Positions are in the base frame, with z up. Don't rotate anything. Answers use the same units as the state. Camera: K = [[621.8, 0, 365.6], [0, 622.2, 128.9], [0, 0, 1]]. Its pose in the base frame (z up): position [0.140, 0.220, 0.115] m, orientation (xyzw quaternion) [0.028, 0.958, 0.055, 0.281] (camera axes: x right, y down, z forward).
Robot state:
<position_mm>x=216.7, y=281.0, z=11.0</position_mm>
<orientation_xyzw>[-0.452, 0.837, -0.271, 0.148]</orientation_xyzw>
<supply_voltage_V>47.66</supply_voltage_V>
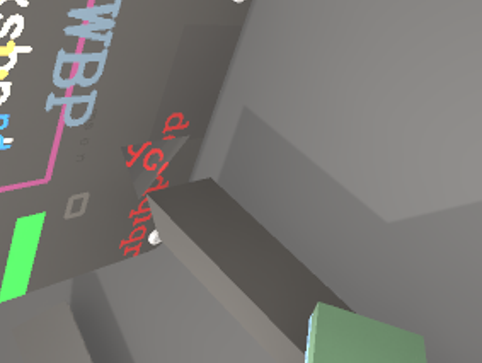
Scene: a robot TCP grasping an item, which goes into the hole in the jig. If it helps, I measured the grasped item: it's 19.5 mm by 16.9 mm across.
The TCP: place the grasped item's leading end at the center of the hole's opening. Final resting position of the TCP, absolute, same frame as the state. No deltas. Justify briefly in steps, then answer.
Now at x=216.7, y=281.0, z=11.0
Move by x=5.4, y=-10.3, z=0.6
x: 216.7 + 5.4 = 222.1
y: 281.0 - 10.3 = 270.7
z: 11.0 + 0.6 = 11.6
Final answer: x=222.1, y=270.7, z=11.6
